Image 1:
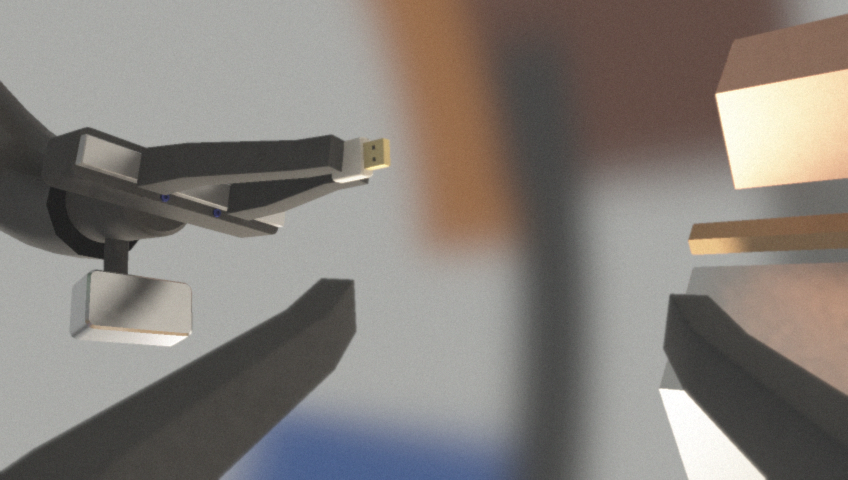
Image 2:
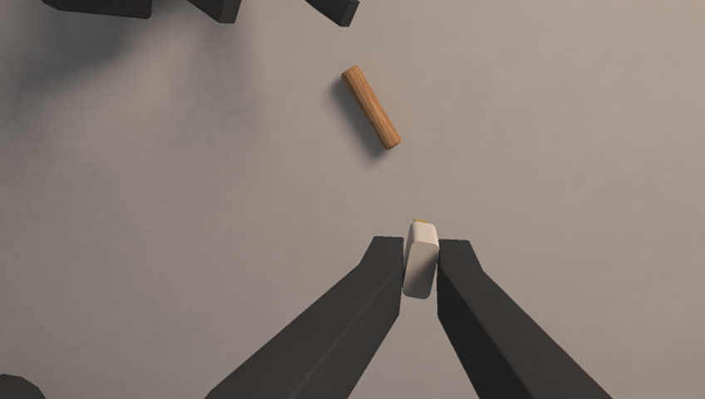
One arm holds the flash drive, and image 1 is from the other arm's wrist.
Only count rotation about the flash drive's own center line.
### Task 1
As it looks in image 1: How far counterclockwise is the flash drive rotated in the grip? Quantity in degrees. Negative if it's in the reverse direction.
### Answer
9

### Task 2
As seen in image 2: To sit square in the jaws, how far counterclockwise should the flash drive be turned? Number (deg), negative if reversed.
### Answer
9
